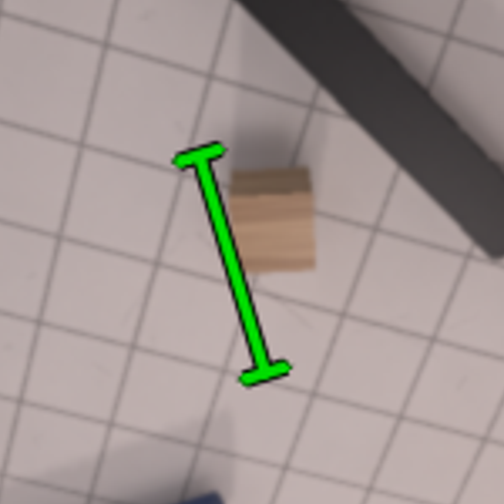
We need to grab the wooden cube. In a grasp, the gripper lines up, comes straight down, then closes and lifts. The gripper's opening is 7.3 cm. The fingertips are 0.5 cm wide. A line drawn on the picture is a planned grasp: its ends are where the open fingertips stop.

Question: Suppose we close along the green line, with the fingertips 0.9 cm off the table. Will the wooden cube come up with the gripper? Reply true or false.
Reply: false
